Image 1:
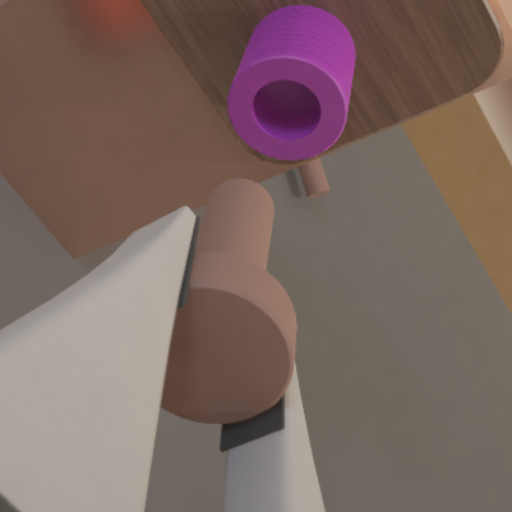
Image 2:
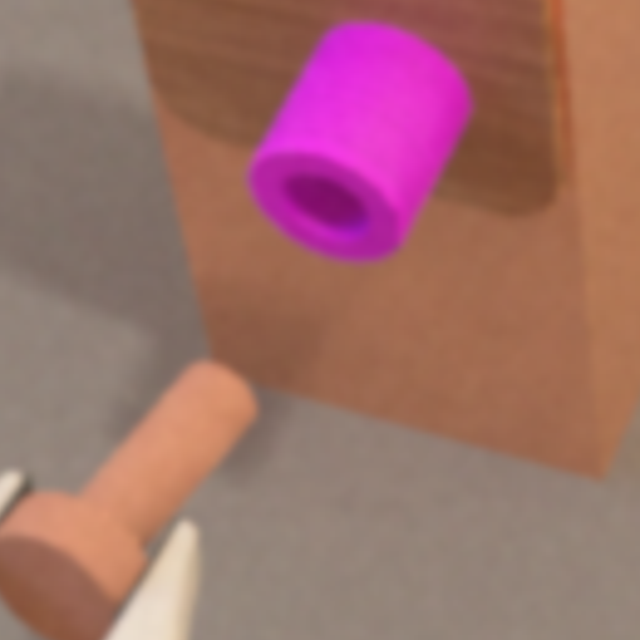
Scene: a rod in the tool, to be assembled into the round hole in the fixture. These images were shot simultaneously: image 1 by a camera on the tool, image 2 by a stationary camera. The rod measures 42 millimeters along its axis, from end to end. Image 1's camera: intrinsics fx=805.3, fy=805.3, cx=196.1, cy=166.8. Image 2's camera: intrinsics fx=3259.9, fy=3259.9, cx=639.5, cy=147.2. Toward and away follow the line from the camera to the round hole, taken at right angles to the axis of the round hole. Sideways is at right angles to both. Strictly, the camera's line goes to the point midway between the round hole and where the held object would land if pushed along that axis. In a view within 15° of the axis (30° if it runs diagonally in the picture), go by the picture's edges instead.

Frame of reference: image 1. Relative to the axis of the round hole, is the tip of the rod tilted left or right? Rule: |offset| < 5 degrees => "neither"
neither
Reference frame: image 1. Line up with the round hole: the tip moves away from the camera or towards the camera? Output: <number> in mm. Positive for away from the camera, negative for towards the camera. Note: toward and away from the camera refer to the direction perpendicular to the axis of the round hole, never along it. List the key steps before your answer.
Image 1: tip at (240, 208), round hole at (286, 110)
Image 2: tip at (220, 394), round hole at (325, 207)
Let g be the gap along the axis, d the offset away from image 1's camera, and s the offset to the right in image 1
s ≈ -3.0 mm
In image 1 it looks 18.3 mm out along the axis: 0.51 g + 0.86 d + 0.02 s = 18.3
In image 2 it looks 30.2 mm out along the axis: 0.83 g + 0.2 d - 0.52 s = 30.2
Solving: g = 34.3 mm, d = 1.0 mm
=> -1.0
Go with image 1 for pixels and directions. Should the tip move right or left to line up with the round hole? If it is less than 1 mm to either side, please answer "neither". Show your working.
Tip at (240, 208), round hole at (286, 110)
Gap along the axis ≈ 34.1 mm
Pushed straight in, it lands at (270, 110)
Its miss has a component of 14.8 px left
Scale that way ≈ 4.86 px/mm
Offset = 14.8 / 4.86 = 3.0 mm
=> right
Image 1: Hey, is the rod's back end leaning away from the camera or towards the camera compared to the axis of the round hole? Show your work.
Tip at (240, 208)
30 mm back along its center line: (218, 305)
If it were straight, that would be at (203, 333)
The difference has a component of 28.4 px towards the camera
At about 4.96 px/mm, that's 28.4 / 4.96 = 5.7 mm
Its back end leans asin(5.7 / 30) = 11° that way, so its tip points away from the camera
=> towards
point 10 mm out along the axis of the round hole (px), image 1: (279, 136)
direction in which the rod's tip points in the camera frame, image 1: [0.15, -0.40, 0.90]
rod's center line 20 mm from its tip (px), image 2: (142, 486)
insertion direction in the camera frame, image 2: [0.34, -0.72, 0.60]
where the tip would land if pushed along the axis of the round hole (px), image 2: (318, 216)
